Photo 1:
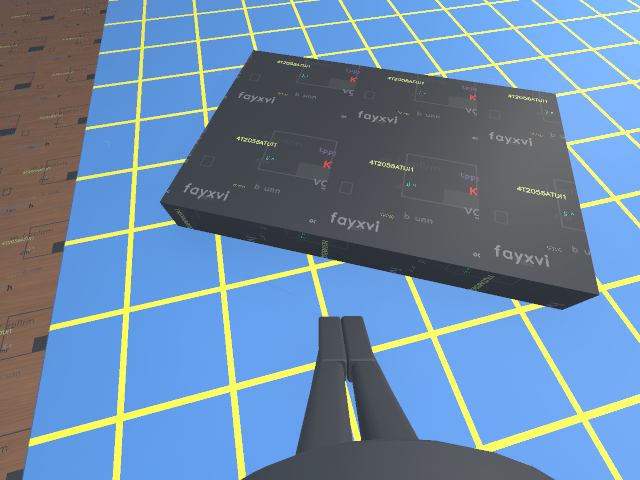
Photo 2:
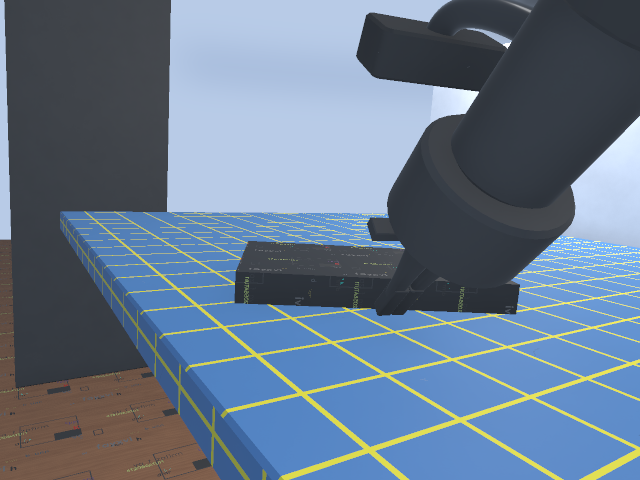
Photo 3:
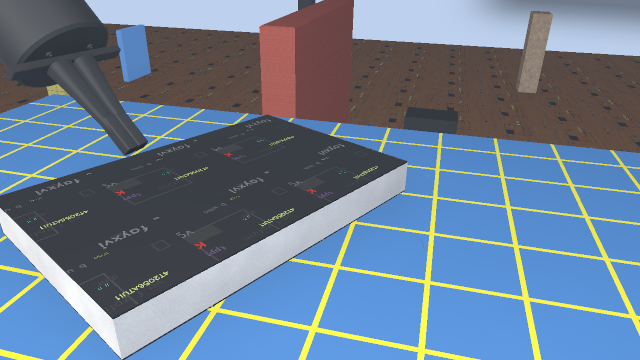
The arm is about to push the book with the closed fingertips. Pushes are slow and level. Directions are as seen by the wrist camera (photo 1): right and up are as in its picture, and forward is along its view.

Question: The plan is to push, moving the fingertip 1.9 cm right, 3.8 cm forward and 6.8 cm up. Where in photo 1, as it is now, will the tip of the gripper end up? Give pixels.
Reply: [369, 186]

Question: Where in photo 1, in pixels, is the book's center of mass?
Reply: [378, 155]

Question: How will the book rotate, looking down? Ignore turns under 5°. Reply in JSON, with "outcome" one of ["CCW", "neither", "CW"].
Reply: {"outcome": "neither"}

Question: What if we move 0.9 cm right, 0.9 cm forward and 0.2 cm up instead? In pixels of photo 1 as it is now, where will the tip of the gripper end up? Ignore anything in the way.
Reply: [358, 316]

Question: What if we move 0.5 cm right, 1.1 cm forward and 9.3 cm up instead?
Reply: [348, 124]
